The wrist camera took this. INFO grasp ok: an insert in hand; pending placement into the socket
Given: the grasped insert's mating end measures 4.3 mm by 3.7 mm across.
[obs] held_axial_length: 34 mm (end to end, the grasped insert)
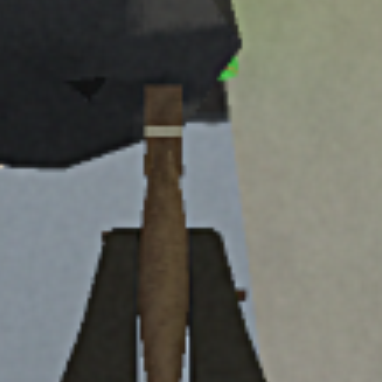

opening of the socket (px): [87, 86]
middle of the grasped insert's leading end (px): [163, 90]
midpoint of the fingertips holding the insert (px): [163, 237]
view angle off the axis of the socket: 57 degrees
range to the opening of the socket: 11.6 cm
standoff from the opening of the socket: 1.4 mm
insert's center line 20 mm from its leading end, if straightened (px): [192, 257]
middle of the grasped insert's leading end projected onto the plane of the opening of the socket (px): [162, 80]
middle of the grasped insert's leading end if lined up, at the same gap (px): [88, 96]
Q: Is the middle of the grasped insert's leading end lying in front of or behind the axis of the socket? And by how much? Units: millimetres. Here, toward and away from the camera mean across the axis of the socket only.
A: 1.2 mm behind
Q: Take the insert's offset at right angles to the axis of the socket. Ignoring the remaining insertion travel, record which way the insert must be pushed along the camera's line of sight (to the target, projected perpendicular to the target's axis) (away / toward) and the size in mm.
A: Toward, 1.2 mm
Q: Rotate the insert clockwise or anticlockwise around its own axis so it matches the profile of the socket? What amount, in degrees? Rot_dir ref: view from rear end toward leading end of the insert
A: Can't tell exactly from this view: probably between 36 degrees clockwise and 5 degrees anticlockwise. A closer look or another angle would help.
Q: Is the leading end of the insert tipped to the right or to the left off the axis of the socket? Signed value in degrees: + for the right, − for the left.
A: 9
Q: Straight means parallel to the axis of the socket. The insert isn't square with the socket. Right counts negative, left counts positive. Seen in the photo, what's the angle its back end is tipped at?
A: 9°
